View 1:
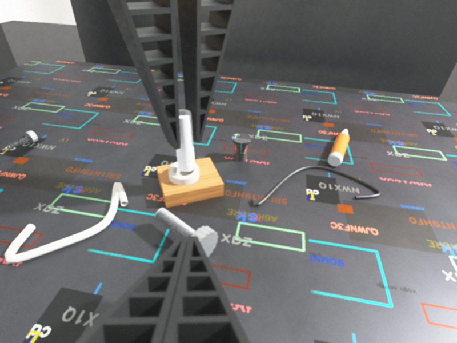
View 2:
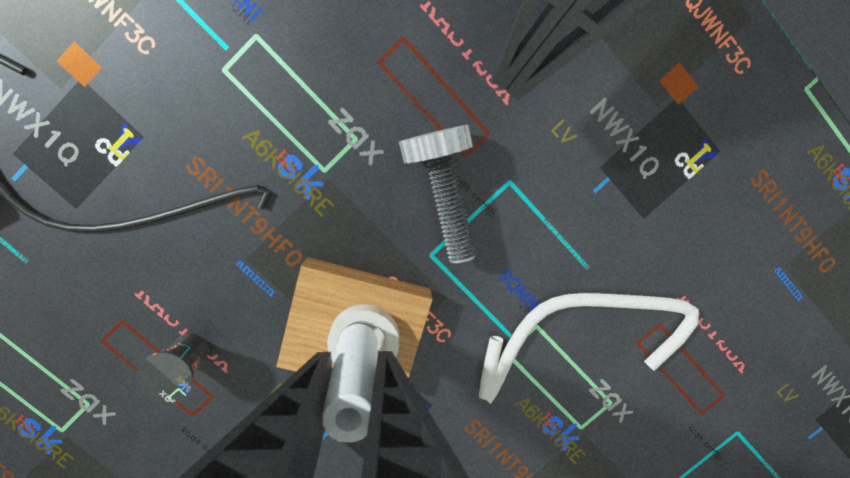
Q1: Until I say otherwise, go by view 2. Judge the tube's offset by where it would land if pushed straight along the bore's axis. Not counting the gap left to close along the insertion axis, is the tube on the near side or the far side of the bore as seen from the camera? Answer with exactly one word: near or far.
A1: near

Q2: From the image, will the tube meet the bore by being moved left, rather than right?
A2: No

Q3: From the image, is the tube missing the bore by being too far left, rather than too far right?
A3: Yes

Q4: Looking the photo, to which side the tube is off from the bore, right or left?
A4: Left
